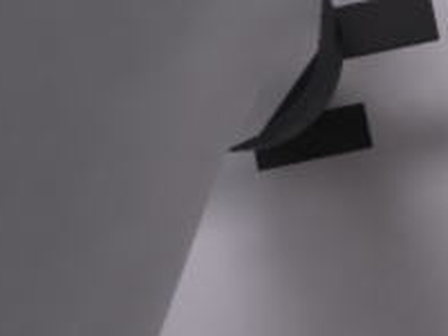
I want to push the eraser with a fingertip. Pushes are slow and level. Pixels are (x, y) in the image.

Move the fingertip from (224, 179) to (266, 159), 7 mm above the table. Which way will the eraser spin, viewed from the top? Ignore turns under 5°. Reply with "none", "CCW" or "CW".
none
